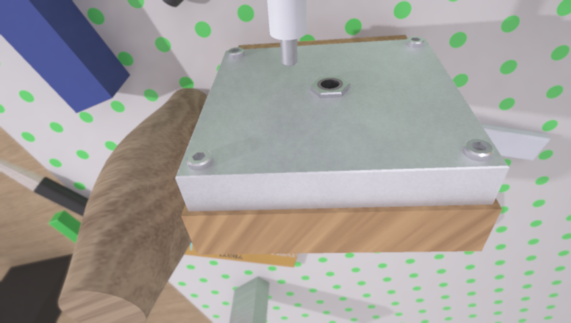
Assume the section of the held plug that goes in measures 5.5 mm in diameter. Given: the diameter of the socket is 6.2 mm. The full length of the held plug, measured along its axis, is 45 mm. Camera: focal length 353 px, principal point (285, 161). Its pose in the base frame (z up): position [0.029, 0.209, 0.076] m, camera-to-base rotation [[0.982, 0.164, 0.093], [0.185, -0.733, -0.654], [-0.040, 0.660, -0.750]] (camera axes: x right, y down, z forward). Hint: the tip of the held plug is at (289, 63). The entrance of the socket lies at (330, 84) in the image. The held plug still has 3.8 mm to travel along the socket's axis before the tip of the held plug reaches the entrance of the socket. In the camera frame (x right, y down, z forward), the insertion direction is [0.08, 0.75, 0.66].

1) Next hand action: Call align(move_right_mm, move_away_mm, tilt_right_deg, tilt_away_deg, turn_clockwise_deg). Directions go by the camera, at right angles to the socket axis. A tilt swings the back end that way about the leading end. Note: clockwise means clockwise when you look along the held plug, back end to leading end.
align(13.1, -8.7, -2, 2, 0)
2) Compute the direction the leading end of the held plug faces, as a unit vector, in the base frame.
[0.23, -0.97, -0.03]
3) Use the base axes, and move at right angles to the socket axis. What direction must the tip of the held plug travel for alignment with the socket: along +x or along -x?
+x
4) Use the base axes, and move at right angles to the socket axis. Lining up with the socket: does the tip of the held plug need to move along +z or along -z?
+z
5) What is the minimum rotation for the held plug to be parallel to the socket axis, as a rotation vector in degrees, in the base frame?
[-2, -1, 2]
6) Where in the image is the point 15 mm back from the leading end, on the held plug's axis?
(287, 19)
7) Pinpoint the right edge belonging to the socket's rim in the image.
(339, 83)
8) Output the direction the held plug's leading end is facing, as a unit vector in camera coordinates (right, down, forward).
[0.05, 0.73, 0.68]
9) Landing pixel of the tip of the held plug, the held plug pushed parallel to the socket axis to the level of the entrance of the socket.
(290, 73)
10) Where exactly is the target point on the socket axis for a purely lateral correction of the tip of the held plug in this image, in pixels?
(330, 73)
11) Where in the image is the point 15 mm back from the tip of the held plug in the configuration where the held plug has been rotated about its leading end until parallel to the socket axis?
(286, 19)
